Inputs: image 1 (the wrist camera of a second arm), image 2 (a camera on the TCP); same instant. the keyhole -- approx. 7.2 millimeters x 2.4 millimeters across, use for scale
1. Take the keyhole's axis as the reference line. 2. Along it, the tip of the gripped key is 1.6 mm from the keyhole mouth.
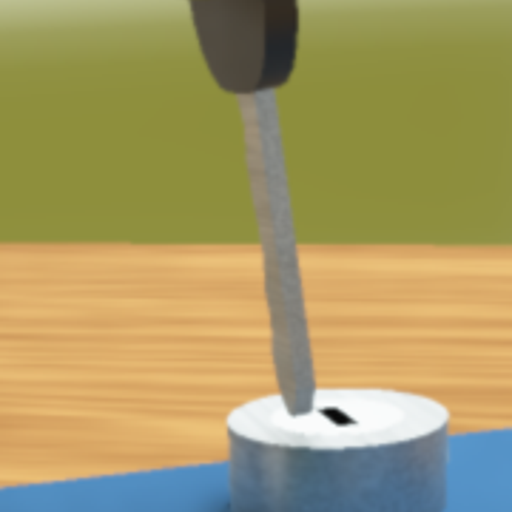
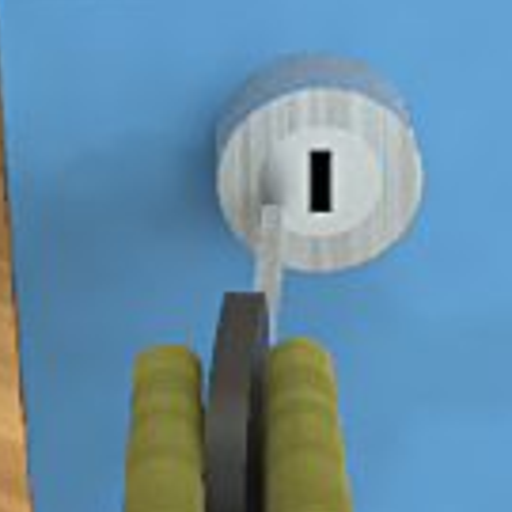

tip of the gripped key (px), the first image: [299, 414]
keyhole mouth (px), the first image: [337, 416]
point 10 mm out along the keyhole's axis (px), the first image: [336, 314]
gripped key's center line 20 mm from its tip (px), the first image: [269, 201]
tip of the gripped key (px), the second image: [275, 217]
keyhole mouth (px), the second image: [320, 181]
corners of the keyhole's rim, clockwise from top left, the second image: [308, 150], [331, 149], [332, 212], [308, 213]
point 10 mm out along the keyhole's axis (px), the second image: [328, 235]
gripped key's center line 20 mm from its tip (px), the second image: [261, 321]
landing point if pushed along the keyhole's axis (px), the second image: [274, 209]
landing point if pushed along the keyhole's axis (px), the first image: [300, 430]
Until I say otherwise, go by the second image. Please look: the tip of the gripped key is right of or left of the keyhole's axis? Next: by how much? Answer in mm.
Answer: 5.0 mm left
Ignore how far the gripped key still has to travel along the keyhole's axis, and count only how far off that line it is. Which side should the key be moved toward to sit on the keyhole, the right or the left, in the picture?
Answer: right
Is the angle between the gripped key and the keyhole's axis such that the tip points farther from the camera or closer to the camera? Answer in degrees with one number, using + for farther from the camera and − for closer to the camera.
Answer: 6
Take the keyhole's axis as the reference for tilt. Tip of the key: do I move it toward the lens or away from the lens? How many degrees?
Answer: Toward the lens, 6°
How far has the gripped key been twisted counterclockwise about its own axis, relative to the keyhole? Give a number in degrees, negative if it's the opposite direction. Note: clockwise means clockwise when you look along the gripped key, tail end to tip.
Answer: 0
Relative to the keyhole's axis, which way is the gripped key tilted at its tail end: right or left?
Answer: left
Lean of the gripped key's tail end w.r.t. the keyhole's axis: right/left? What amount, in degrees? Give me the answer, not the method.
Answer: 6° left
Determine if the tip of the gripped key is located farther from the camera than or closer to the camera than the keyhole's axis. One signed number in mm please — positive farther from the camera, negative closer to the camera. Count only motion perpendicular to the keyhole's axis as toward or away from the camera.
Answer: 2.6
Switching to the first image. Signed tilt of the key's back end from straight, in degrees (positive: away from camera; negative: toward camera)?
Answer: +3°
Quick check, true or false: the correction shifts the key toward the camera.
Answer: False
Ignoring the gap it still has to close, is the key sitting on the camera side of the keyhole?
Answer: Yes
